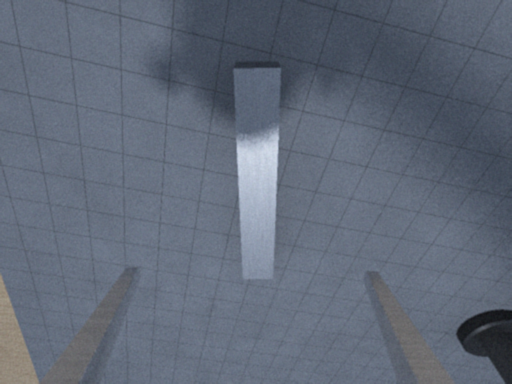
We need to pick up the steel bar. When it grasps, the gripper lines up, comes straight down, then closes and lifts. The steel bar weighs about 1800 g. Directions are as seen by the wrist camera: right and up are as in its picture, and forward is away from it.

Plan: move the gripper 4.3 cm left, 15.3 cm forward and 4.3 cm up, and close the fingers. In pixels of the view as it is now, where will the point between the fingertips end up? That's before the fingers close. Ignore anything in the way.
(209, 185)

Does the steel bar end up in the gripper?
No
